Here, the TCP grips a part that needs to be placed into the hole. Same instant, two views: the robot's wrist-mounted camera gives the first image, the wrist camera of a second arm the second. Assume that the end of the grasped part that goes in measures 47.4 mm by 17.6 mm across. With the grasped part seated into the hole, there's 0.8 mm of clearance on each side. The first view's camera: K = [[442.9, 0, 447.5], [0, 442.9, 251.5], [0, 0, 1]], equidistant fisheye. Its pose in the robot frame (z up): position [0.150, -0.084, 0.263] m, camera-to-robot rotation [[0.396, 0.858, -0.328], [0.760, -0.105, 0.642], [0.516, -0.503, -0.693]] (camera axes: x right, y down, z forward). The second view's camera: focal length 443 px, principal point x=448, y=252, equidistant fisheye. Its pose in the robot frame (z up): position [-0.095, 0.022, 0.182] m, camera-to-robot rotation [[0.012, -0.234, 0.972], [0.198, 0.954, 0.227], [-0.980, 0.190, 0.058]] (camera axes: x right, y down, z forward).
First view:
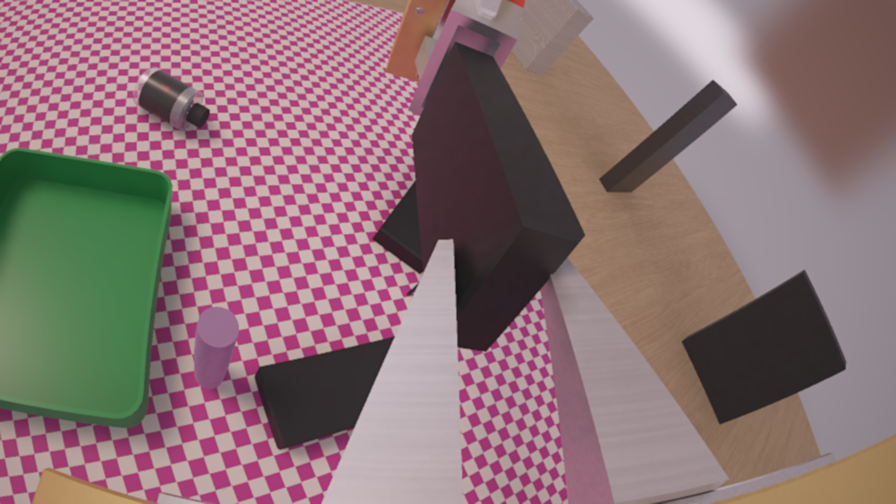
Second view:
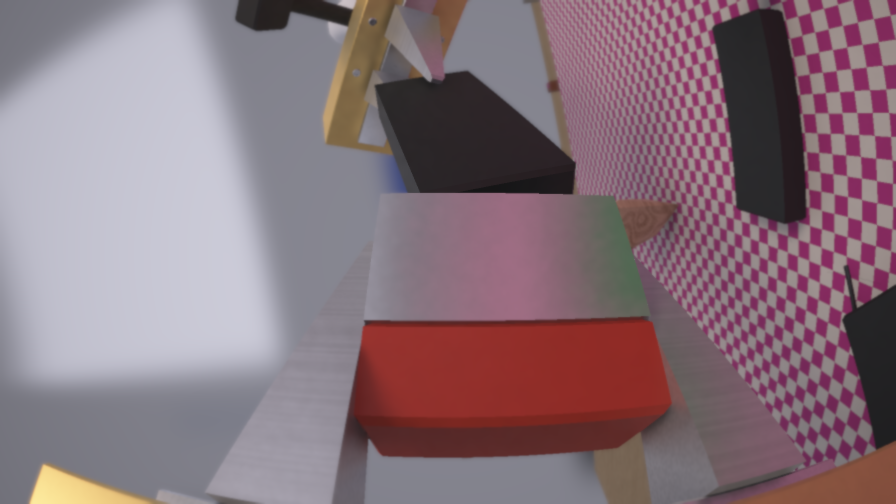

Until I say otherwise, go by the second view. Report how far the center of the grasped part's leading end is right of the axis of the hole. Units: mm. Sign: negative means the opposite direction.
3.2

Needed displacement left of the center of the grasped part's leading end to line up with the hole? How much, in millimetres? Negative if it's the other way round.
3.2

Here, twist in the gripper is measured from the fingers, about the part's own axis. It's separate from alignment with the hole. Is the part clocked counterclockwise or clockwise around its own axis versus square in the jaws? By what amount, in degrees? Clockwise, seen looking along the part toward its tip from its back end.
Clockwise, 24 degrees

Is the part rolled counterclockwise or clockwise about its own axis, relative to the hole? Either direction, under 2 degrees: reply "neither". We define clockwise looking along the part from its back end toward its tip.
Clockwise

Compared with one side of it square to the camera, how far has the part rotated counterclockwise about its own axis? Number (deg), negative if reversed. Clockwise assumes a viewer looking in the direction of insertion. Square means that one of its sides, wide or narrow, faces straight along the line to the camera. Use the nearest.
29

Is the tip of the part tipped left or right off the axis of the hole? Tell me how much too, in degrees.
Right, 17 degrees

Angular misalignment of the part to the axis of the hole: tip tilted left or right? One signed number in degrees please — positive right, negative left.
17

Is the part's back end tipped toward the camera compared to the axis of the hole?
No

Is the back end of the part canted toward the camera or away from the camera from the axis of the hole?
Away
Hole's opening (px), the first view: x=457, y=77
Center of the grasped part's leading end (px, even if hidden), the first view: x=450, y=94
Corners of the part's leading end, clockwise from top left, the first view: x=456, y=44, x=487, y=57, x=445, y=140, x=415, y=130
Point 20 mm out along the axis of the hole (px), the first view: x=448, y=101
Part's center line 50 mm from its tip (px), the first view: x=466, y=156
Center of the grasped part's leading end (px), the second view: x=504, y=205
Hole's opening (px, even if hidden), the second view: x=495, y=232
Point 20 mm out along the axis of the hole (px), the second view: x=491, y=182
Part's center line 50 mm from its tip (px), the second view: x=456, y=138
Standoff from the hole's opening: 10.5 mm
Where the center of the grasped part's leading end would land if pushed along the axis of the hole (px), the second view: x=507, y=232
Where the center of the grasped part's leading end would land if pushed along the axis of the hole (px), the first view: x=455, y=82

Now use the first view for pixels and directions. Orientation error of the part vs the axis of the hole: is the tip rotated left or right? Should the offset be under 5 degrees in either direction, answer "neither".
Left
